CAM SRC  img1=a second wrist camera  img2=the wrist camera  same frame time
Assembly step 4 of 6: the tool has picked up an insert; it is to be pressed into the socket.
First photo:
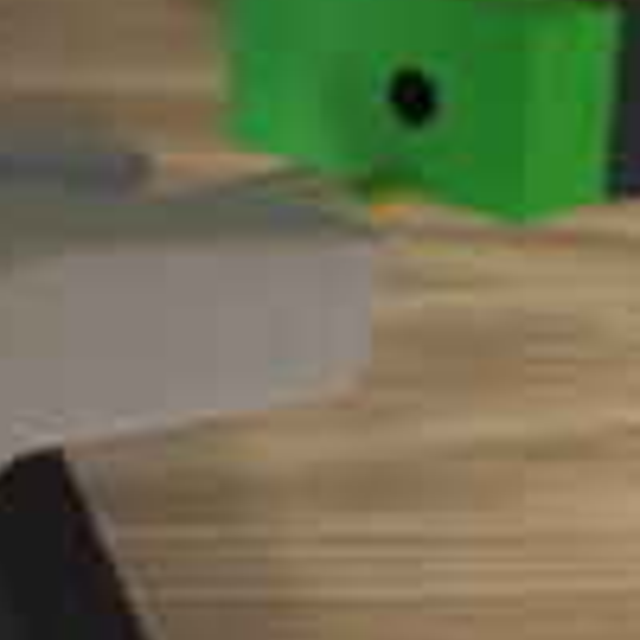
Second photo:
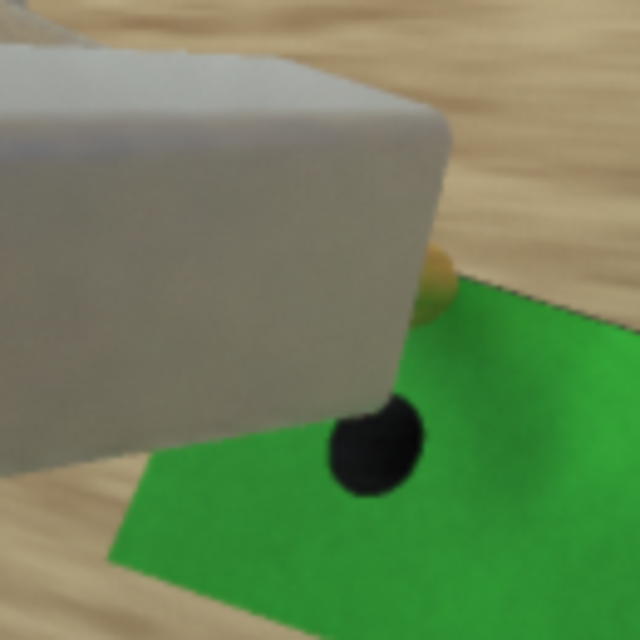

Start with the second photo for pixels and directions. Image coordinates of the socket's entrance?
x=375, y=444
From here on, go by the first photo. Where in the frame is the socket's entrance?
x=413, y=97
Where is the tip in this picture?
x=405, y=184
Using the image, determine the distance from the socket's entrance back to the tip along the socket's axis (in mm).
1
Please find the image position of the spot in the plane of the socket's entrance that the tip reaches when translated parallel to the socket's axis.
x=411, y=183
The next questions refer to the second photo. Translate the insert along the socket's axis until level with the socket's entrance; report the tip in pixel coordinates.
x=433, y=292
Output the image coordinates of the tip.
x=424, y=290
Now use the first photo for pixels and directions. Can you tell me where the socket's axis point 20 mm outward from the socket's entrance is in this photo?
x=161, y=147
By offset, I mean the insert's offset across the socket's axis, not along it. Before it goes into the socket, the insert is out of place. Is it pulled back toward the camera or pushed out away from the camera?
Pushed out
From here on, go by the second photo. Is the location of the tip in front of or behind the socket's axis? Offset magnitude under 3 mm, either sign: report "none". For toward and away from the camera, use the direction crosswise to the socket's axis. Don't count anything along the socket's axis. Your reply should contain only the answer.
none
